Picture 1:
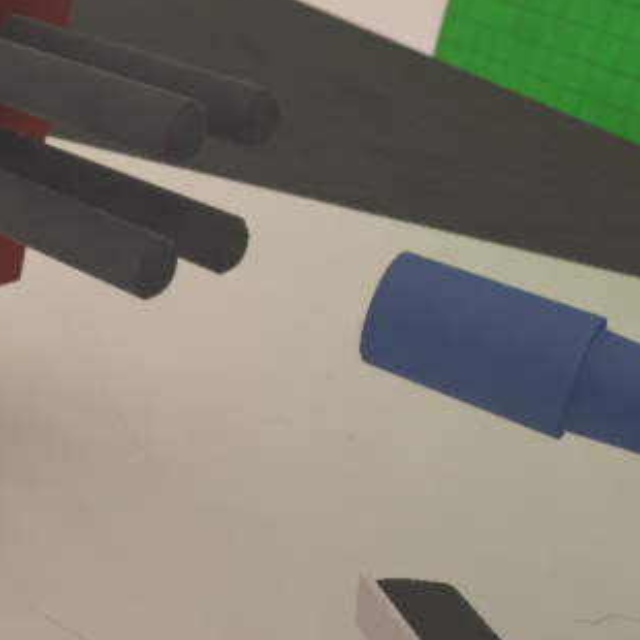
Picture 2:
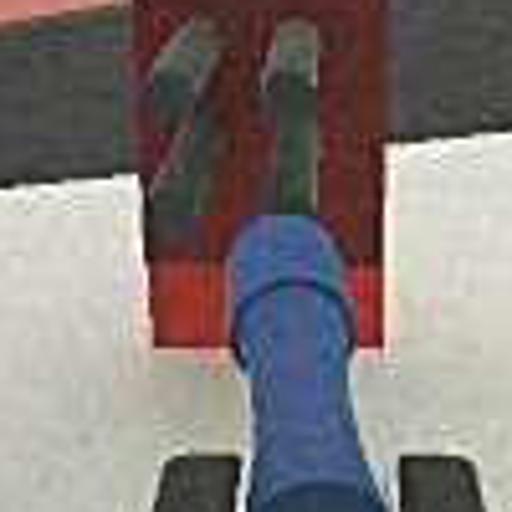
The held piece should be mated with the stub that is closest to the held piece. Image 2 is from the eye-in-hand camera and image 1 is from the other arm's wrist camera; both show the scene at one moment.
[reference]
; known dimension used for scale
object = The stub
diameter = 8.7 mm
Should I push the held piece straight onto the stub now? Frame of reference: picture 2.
No. Swing the held piece's rear end 5 degrees to the left, pivoting on its leading end. Then slide it straight on.
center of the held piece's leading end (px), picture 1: (384, 306)
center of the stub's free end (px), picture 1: (236, 248)
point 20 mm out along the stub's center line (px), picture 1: (372, 302)
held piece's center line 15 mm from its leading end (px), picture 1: (507, 351)
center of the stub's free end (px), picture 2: (287, 214)
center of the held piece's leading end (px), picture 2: (283, 265)
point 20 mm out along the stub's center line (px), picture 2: (282, 261)
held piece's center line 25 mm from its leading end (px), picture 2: (293, 342)
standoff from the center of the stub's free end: 21.5 mm
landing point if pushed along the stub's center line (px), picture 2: (289, 214)
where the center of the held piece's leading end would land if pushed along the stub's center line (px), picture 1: (237, 247)
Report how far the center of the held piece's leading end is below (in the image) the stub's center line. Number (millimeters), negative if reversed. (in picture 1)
-0.1
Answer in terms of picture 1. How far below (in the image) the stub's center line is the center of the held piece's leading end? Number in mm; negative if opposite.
-0.1
